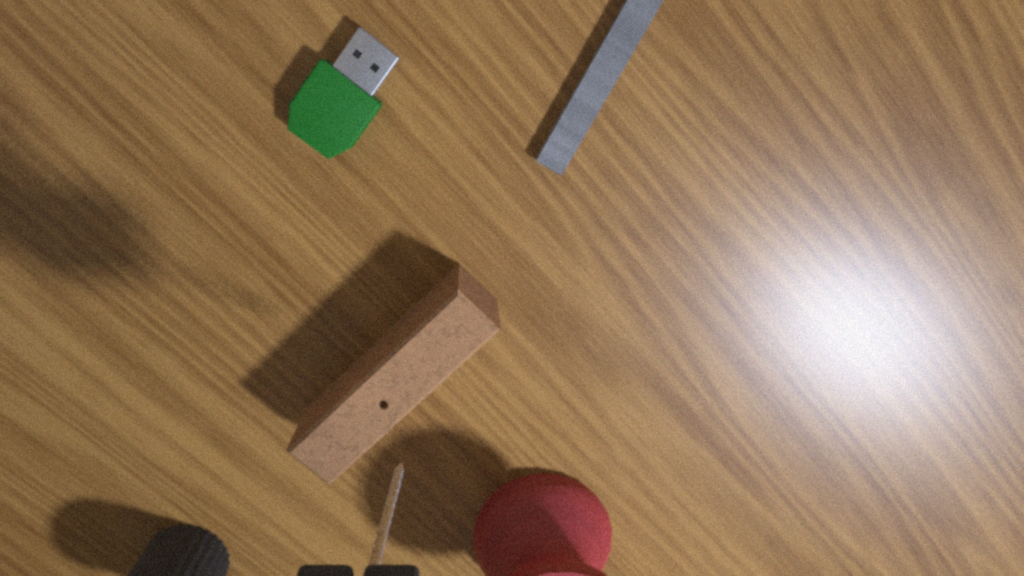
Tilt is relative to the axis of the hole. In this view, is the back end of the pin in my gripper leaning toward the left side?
Yes

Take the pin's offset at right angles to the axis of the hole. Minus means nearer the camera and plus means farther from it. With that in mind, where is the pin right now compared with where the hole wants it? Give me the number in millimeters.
+1.0 mm

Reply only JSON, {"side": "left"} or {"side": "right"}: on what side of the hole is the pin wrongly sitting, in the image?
{"side": "right"}
